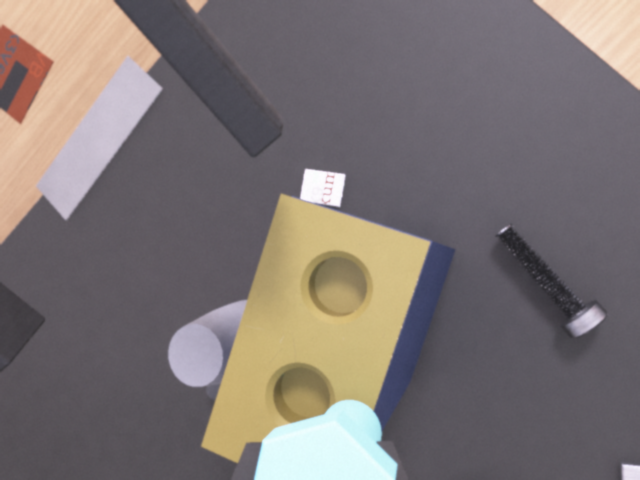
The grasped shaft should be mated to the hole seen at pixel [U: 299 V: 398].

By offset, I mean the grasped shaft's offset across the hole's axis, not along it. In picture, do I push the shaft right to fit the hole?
No
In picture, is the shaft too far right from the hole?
Yes
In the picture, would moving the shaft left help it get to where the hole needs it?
Yes
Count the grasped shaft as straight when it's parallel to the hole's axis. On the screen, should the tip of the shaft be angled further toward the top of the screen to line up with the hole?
Yes
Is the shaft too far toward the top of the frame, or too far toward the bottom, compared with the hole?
Too far toward the bottom
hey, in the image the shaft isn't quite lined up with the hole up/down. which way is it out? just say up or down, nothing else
down
